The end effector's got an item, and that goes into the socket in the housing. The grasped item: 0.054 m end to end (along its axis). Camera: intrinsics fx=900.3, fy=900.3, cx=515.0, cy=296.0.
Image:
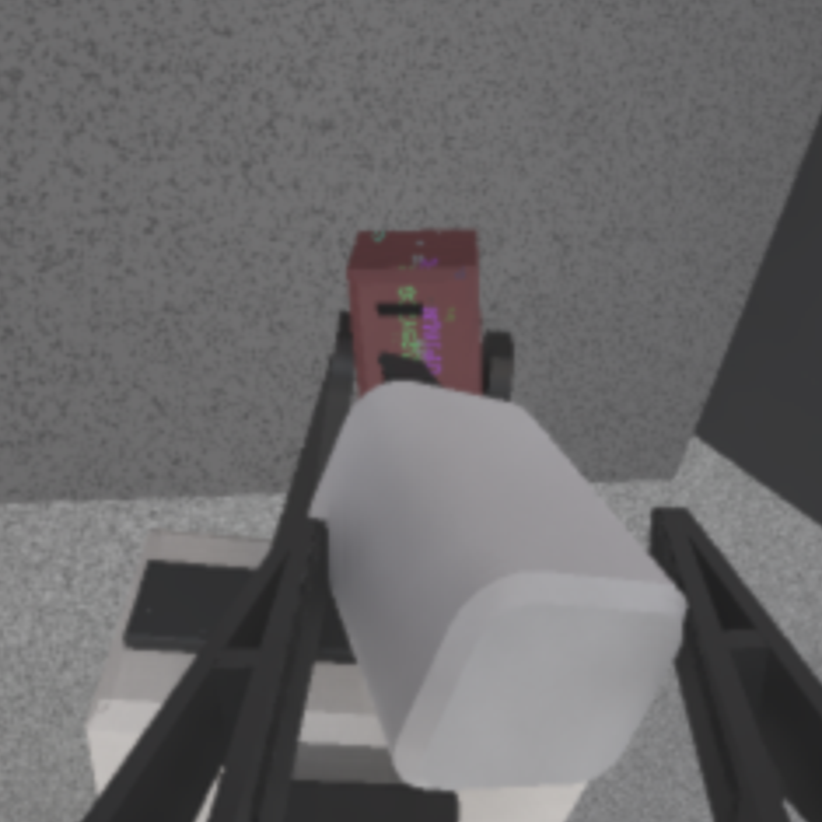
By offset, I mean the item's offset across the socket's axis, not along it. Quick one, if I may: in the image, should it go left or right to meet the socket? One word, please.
right
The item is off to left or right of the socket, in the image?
Left
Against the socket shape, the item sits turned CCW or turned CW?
CW
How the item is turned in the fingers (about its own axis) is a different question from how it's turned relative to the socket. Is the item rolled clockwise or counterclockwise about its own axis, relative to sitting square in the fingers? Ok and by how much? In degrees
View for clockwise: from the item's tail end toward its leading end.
clockwise, 26°
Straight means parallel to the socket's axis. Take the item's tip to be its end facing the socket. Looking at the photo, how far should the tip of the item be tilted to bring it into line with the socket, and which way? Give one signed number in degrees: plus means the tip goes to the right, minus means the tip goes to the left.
21°
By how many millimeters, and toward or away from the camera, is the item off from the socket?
5.4 mm toward the camera.
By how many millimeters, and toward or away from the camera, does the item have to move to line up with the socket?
5.4 mm away from the camera.
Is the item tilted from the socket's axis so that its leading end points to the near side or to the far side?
far side
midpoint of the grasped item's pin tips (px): [382, 400]
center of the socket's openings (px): [402, 344]
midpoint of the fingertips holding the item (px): [490, 538]
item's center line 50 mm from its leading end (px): [539, 669]
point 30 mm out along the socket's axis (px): [386, 452]
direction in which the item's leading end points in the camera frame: [-0.40, -0.38, 0.83]
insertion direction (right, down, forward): [-0.04, -0.43, 0.90]
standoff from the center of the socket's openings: 26.1 mm
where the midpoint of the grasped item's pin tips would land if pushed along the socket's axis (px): [397, 313]
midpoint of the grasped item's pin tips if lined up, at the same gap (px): [388, 435]
